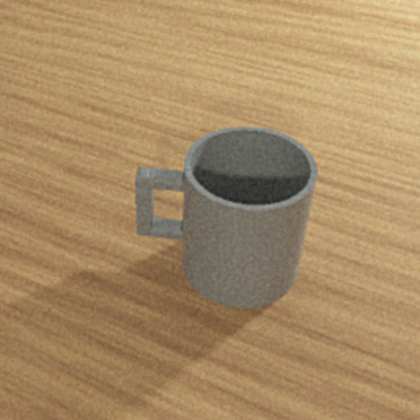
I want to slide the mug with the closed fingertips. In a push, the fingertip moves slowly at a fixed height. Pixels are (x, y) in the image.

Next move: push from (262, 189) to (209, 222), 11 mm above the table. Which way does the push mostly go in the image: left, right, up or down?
left

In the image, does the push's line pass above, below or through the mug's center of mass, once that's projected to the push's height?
Above it

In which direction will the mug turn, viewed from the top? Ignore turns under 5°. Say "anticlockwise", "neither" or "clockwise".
anticlockwise
